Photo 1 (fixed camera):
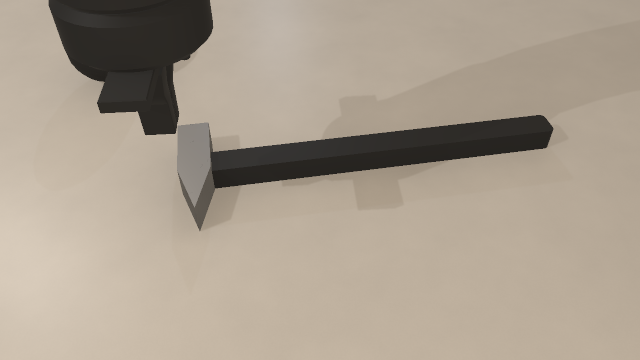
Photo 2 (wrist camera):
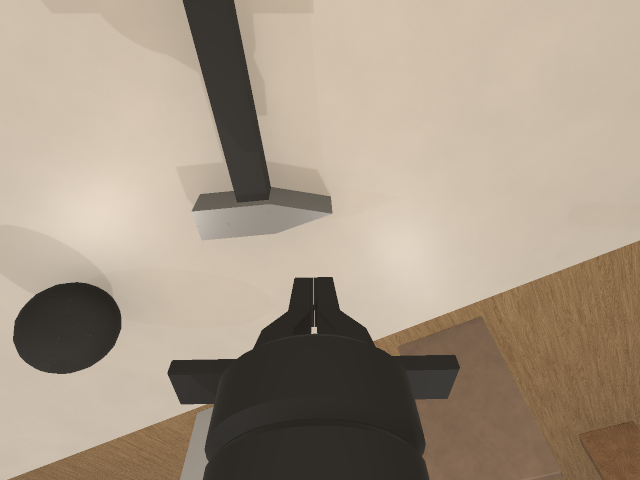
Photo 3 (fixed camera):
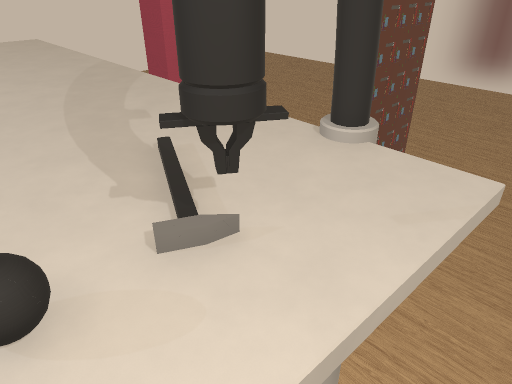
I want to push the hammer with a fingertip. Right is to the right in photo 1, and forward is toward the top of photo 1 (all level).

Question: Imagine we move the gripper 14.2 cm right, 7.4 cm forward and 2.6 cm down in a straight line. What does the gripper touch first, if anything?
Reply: Nothing
